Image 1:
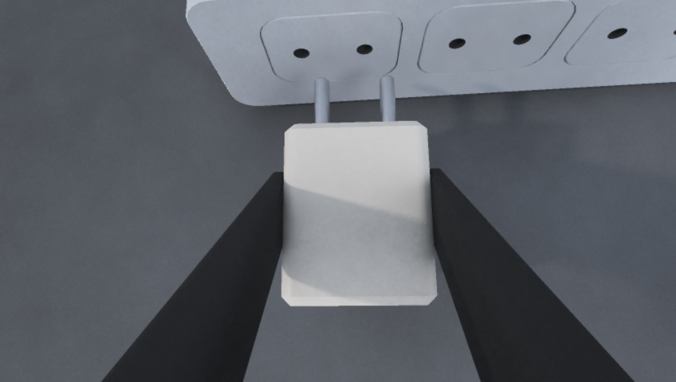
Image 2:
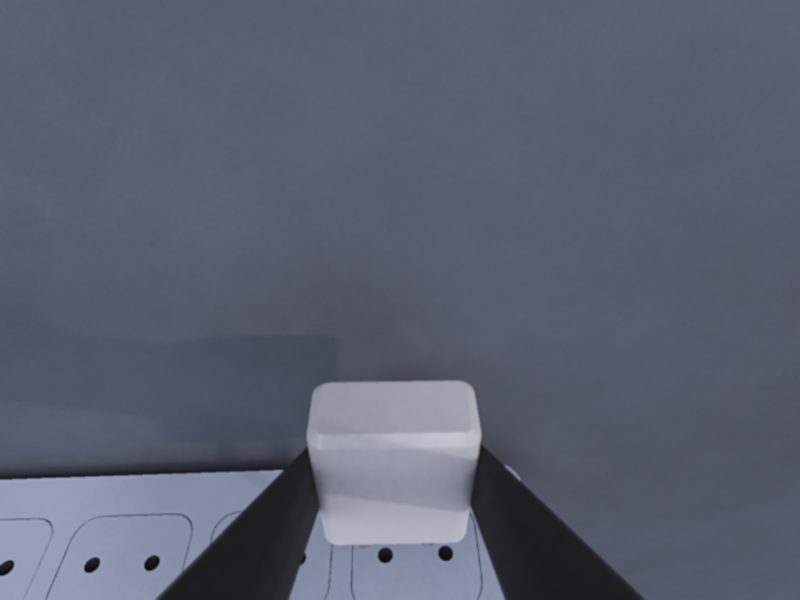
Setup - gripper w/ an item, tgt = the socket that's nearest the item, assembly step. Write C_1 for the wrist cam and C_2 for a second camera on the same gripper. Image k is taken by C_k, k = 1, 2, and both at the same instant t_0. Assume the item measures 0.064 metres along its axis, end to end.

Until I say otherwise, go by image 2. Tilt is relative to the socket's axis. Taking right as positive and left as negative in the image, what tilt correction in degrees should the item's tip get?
2°

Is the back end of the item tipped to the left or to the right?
right

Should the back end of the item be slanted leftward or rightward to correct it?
It should be slanted leftward.

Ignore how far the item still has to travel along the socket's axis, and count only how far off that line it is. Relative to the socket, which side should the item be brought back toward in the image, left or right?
Right

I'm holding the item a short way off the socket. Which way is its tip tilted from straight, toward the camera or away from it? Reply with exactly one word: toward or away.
toward

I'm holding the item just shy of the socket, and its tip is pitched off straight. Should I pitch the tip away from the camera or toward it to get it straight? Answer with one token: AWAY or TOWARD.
AWAY
